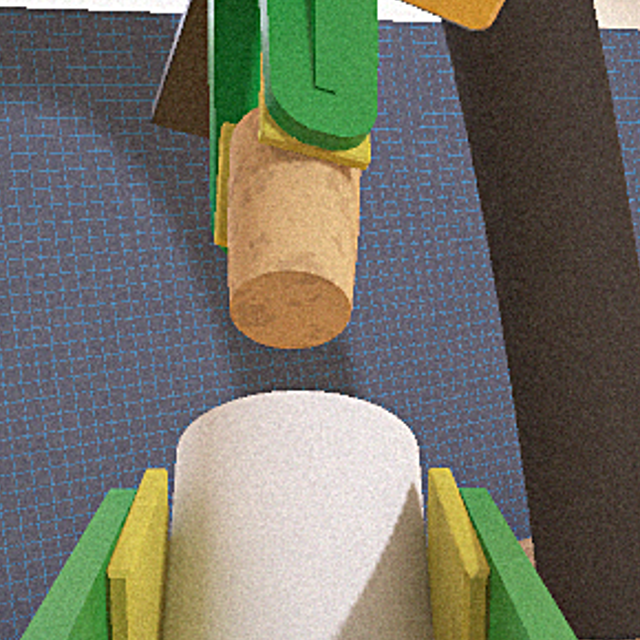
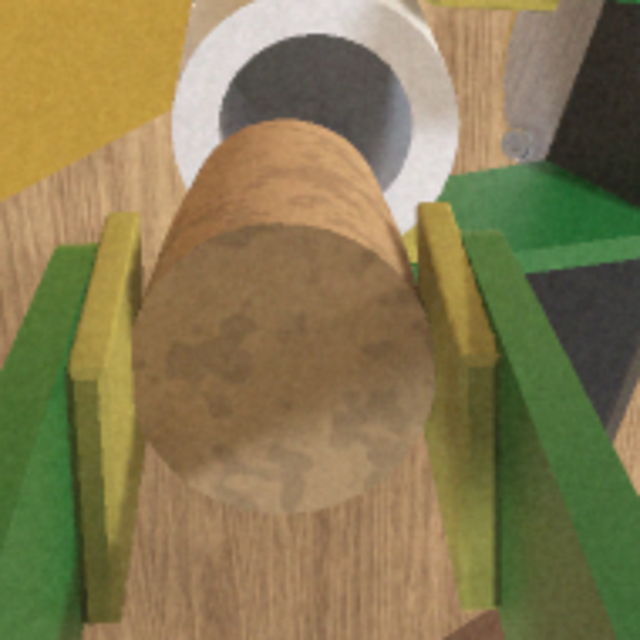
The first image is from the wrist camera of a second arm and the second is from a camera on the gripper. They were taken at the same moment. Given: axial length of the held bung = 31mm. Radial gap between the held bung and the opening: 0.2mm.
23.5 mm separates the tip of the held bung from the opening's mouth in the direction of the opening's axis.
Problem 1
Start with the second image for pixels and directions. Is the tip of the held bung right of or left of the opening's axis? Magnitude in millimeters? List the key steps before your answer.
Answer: Tip at (285, 213), opening at (315, 128)
Gap along the axis ≈ 23.5 mm
Pushed straight in, it lands at (281, 127)
Its miss has a component of 34.0 px left
Scale that way ≈ 10.65 px/mm
Offset = 34.0 / 10.65 = 3.2 mm
Answer: Left, 3.2 mm
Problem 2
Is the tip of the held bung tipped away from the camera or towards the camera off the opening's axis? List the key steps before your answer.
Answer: If it were straight, the held bung would be seen about 20° from end-on
It's seen about 18° from end-on
Its rear end leans 20 - 18 = 2° towards the camera, so its tip points away from the camera
Answer: Away
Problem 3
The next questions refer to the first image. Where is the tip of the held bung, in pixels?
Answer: (290, 311)
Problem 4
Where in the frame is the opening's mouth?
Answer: (297, 458)
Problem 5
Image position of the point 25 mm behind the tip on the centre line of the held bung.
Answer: (294, 177)
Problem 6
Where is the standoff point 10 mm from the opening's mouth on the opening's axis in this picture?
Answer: (297, 384)
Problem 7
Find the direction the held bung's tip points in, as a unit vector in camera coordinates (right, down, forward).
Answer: [-0.02, 0.78, -0.63]
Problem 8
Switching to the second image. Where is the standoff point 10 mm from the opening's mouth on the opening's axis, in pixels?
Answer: (319, 161)
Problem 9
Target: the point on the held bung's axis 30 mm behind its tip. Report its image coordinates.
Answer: (282, 366)
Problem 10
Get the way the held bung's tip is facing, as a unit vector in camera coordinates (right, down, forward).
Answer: [0.01, -0.19, 0.98]
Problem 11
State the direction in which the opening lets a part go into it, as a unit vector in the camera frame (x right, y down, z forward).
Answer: [-0.01, -0.22, 0.98]
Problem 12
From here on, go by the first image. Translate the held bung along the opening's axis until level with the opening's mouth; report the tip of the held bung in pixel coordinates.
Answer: (290, 472)
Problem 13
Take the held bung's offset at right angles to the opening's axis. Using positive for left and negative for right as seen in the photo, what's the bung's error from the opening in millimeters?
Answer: +0.9 mm
